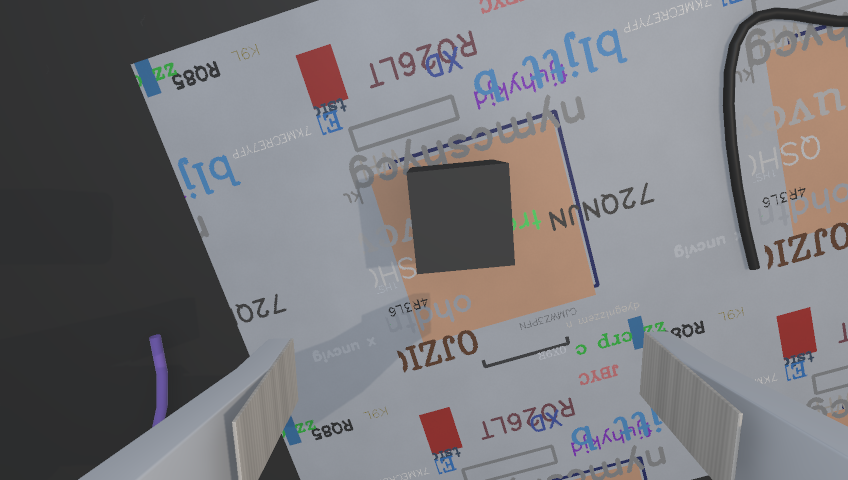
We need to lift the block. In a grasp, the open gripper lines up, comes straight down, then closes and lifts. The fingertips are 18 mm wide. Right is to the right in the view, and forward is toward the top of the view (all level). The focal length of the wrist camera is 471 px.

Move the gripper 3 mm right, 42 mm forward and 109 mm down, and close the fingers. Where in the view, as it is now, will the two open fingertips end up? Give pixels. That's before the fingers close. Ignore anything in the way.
[357, 184] and [554, 179]

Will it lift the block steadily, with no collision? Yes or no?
Yes

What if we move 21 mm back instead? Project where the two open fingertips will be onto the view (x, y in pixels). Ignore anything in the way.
[299, 436] and [634, 431]

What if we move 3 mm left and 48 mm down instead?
[323, 310] and [576, 305]

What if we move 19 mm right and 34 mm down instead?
[377, 323] and [652, 318]

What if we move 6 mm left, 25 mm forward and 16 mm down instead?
[284, 267] and [603, 260]
